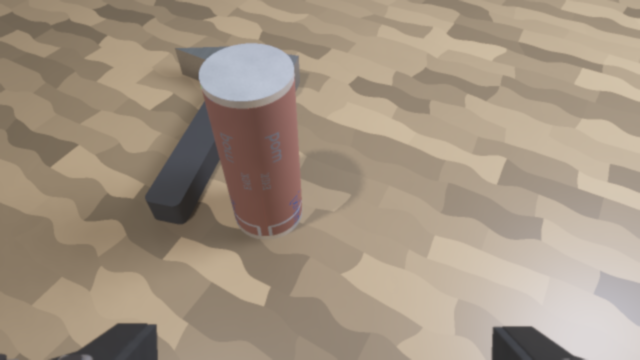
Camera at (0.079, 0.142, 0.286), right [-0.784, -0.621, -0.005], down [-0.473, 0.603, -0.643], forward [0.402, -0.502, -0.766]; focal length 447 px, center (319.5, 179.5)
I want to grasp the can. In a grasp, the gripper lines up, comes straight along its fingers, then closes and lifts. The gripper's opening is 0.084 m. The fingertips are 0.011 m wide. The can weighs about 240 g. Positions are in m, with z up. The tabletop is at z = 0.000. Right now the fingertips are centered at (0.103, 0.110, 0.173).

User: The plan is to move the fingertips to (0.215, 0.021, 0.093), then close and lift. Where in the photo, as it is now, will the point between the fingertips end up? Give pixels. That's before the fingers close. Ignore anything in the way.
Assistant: (268, 157)

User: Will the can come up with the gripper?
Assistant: No.

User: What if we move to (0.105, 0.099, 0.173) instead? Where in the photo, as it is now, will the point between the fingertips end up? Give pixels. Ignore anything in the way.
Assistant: (346, 308)
